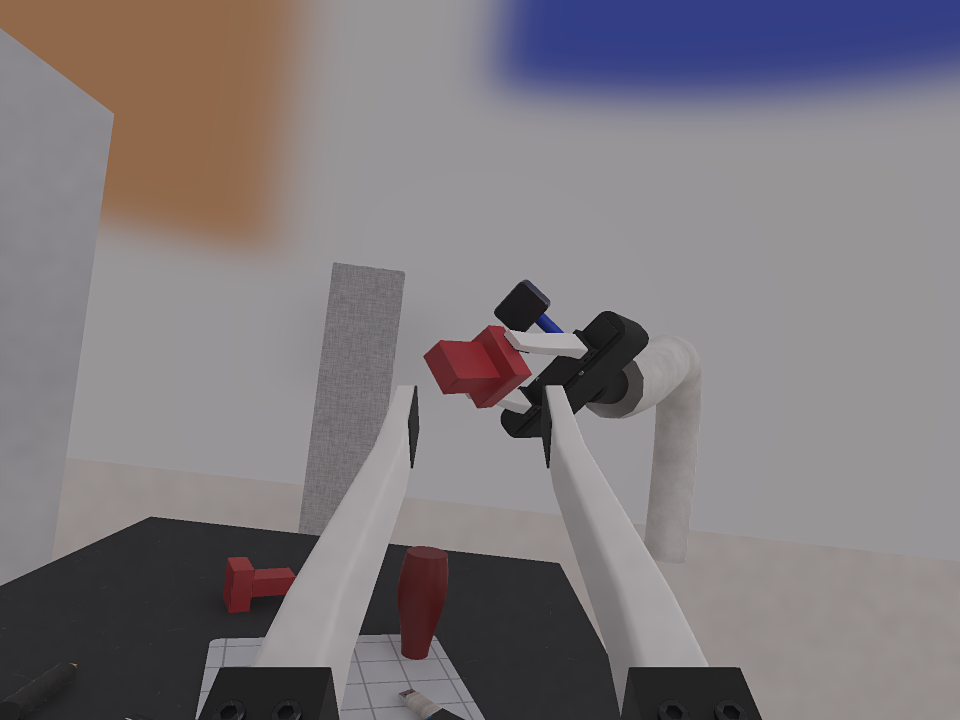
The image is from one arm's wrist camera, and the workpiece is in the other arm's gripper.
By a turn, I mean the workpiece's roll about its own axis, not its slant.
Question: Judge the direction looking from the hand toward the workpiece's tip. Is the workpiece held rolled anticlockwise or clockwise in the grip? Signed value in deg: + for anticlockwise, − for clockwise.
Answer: 8

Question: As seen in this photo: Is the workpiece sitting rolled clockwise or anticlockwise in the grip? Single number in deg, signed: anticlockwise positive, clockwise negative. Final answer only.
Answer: -8

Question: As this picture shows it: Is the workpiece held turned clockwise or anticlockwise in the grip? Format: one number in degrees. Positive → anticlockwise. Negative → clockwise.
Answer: -8
